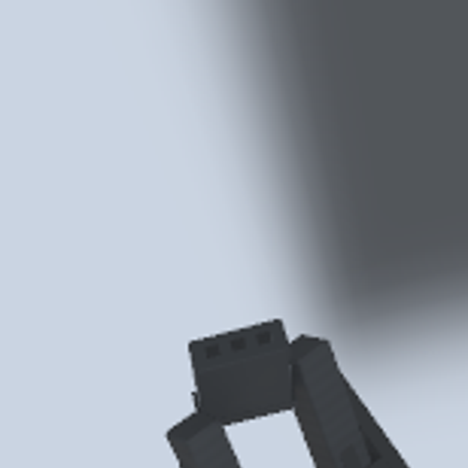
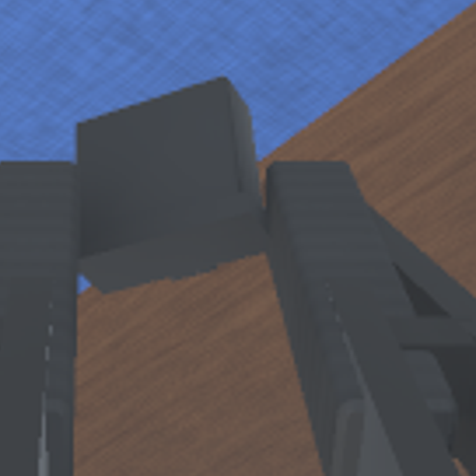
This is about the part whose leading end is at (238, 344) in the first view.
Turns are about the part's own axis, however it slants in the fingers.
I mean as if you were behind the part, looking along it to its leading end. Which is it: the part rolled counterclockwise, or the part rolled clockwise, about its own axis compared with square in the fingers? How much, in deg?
27° counterclockwise

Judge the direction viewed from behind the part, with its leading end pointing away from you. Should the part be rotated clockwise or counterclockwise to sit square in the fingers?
Clockwise

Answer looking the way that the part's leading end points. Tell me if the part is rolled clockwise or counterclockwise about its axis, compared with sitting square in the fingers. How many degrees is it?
27° counterclockwise
